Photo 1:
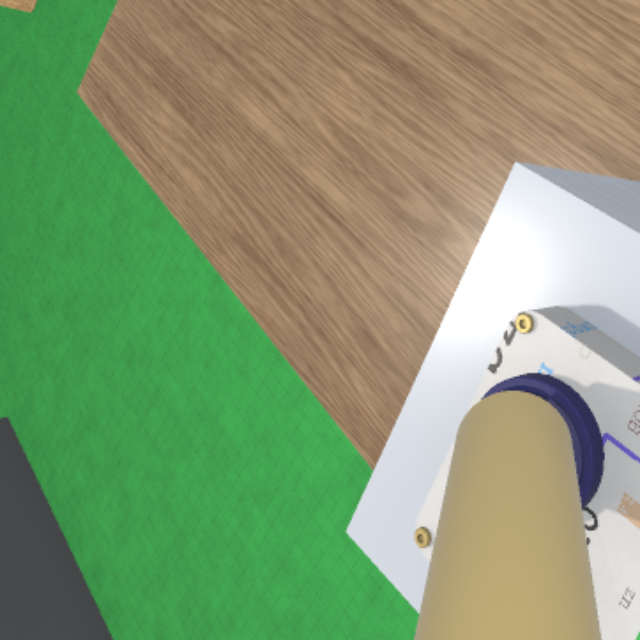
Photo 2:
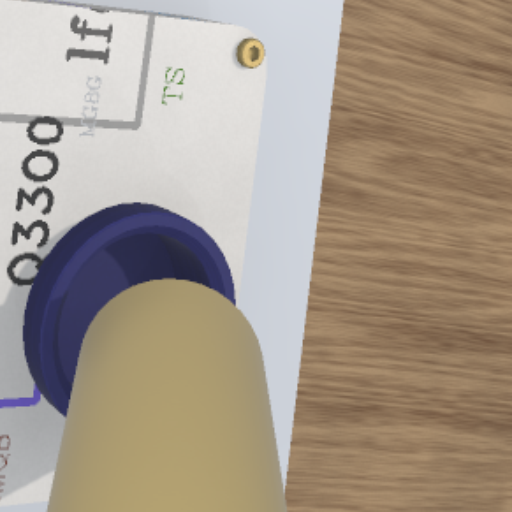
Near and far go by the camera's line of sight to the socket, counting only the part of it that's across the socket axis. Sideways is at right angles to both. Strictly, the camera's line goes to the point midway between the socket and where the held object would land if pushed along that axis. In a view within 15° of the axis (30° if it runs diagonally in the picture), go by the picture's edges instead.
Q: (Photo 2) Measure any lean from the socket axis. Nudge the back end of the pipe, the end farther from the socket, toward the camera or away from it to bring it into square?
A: Away from it

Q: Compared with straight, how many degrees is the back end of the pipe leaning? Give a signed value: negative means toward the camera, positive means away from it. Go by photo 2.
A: -25°

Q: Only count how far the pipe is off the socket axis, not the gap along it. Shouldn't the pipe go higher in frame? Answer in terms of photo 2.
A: Yes

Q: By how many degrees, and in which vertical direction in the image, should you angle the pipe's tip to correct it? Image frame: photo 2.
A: 20° down
